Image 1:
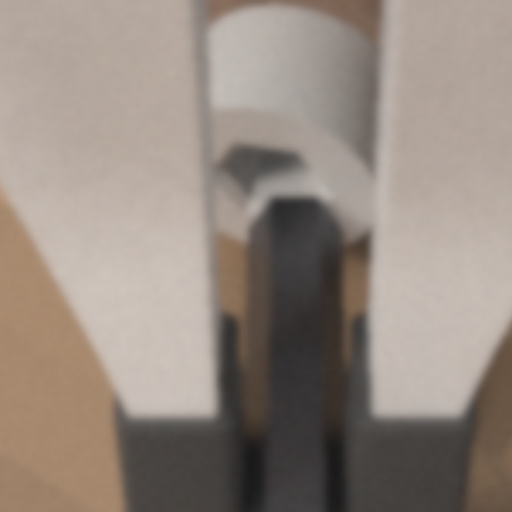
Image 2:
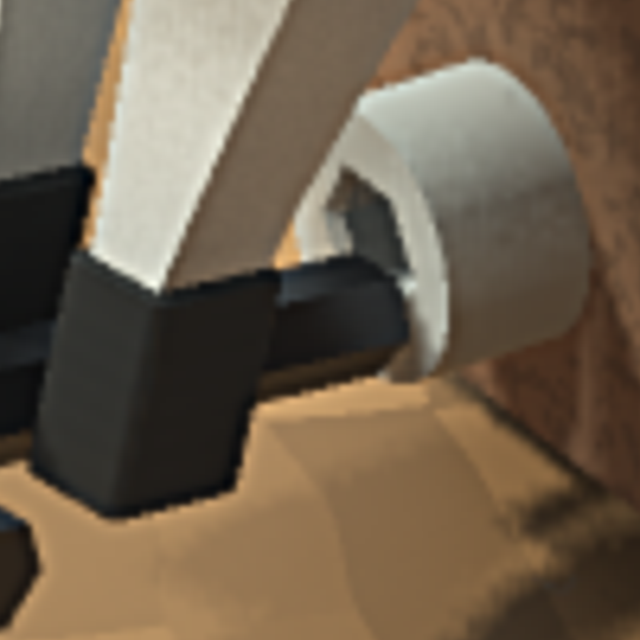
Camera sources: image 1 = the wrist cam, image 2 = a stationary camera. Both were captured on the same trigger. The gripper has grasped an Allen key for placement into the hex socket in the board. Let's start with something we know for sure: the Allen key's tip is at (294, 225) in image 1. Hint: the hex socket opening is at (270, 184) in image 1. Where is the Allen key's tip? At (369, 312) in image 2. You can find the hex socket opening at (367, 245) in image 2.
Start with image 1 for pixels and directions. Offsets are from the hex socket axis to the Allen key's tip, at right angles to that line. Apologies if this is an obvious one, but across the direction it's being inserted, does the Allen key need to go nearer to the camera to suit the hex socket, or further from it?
nearer

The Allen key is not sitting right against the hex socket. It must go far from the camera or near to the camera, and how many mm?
Near to the camera, by 3.0 mm.

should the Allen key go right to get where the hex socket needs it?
no

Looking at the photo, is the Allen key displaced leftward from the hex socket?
No

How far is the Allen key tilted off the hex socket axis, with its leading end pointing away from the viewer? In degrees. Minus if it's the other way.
17

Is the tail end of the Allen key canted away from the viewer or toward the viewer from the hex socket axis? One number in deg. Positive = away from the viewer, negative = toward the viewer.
-17

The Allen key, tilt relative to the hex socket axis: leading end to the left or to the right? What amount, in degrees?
10° left
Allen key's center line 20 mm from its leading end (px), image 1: (294, 379)
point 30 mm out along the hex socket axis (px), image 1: (183, 469)
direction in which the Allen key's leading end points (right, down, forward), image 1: [0.00, -0.79, 0.61]
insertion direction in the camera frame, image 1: [0.24, -0.89, 0.38]
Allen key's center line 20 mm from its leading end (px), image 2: (170, 359)
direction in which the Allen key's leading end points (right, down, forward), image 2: [0.76, -0.16, 0.63]
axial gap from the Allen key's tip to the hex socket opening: 1.4 mm
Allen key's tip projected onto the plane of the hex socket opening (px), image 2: (387, 306)
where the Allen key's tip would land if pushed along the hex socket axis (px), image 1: (298, 213)

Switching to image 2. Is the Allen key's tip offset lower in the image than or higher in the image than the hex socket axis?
lower
